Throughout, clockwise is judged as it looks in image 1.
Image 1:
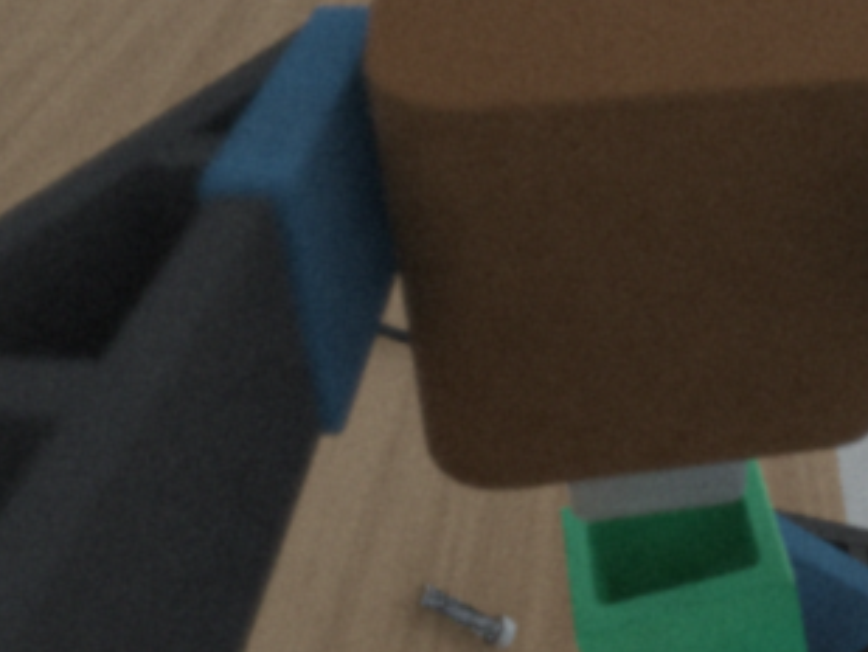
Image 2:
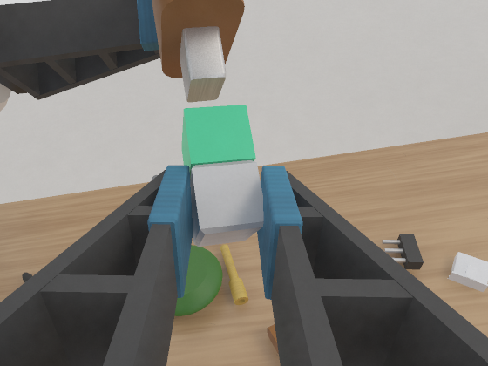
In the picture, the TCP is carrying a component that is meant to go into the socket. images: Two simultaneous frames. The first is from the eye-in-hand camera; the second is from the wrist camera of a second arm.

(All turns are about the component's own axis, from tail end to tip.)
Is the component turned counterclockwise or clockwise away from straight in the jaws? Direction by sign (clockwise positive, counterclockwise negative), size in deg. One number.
-11

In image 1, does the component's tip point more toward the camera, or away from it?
Away
